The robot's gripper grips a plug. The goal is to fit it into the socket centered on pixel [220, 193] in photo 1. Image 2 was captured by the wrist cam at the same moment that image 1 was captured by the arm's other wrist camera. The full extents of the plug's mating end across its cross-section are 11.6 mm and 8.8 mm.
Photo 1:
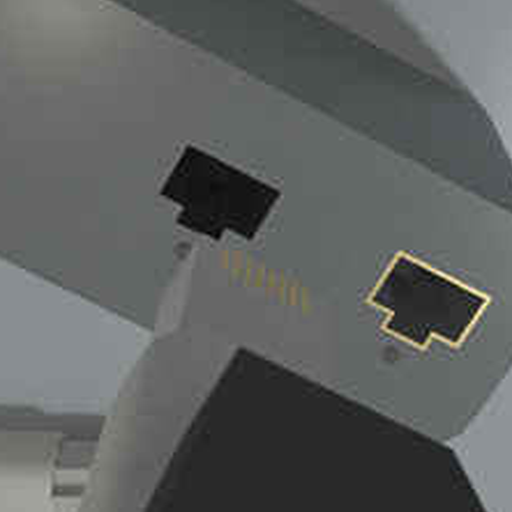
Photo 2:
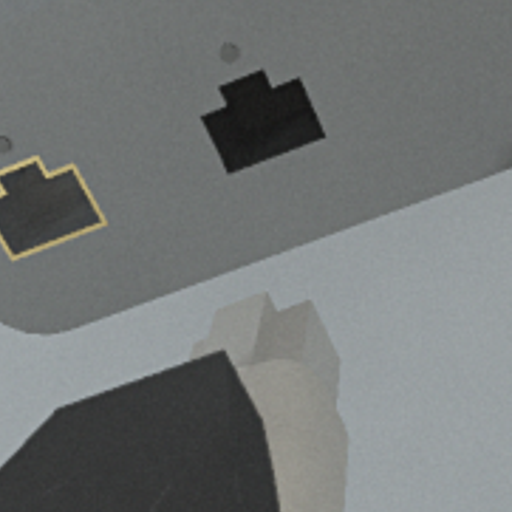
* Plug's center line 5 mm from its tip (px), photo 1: (241, 333)
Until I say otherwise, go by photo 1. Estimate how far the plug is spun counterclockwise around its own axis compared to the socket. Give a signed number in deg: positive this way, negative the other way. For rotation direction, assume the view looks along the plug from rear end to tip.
0
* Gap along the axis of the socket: 35.7 mm
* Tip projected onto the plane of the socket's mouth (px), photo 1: (259, 122)
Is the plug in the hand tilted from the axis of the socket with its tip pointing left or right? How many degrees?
Right, 2°
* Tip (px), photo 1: (246, 297)
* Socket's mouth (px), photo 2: (263, 126)
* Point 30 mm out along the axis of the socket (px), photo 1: (197, 350)
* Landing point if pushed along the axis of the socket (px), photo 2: (303, 205)
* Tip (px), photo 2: (268, 350)
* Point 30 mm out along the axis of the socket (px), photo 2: (225, 232)
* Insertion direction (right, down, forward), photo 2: [0.00, -0.56, 0.83]
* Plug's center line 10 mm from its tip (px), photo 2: (257, 403)
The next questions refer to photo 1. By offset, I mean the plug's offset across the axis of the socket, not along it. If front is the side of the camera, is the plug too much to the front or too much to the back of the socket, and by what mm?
Too much to the front, 9.2 mm.
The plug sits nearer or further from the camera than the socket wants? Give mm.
Nearer, 9.2 mm.
